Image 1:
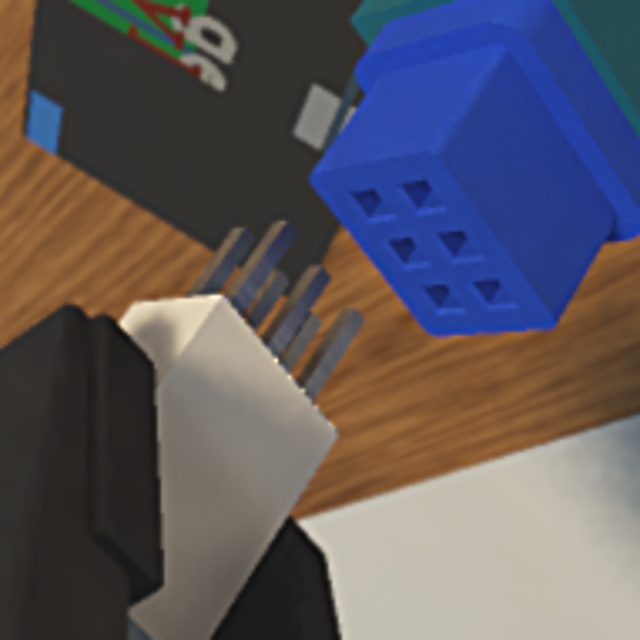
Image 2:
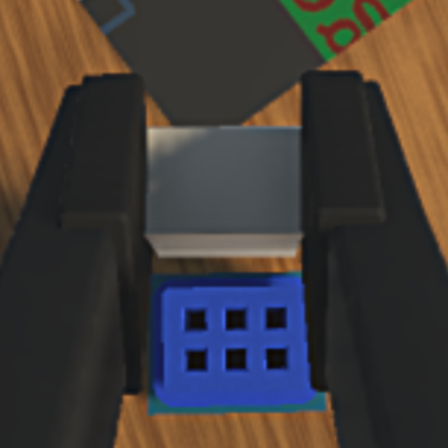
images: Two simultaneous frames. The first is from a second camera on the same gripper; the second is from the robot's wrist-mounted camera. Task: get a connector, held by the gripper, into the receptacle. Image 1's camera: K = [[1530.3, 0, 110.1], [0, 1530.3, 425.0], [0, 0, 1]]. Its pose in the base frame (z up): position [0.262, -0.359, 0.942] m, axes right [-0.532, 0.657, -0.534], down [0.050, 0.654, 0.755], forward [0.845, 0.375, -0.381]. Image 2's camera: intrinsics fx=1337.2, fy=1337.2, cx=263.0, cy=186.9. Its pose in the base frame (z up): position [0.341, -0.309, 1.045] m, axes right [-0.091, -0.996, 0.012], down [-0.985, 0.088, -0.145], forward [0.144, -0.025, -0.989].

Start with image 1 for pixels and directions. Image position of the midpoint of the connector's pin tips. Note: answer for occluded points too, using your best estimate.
(299, 274)
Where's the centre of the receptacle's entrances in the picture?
(431, 250)
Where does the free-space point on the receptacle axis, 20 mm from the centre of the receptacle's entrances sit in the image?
(302, 452)
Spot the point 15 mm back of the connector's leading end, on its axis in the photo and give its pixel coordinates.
(207, 409)
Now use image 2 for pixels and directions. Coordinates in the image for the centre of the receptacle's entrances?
(235, 338)
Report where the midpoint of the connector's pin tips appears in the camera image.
(228, 220)
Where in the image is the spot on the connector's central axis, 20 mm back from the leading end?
(225, 198)
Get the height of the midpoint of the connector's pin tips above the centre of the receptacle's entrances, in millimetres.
0.1
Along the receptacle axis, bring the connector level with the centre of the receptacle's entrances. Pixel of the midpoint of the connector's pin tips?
(228, 220)
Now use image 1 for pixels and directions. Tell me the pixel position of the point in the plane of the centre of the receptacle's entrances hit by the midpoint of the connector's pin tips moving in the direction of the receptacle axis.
(300, 273)
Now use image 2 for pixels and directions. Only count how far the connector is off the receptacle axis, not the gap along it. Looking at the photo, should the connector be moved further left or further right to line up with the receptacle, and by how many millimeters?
Further right, 0.9 mm
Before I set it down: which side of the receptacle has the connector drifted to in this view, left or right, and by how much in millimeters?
Left, 0.9 millimeters
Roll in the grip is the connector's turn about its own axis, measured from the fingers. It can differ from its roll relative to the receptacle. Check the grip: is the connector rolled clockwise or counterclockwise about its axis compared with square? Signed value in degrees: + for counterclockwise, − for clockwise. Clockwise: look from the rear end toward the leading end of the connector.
-1
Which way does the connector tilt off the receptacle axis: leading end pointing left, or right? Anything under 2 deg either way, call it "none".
none
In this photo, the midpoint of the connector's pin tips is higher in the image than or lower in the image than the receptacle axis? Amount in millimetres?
15.1 mm higher
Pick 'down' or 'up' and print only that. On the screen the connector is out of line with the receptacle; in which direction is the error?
up
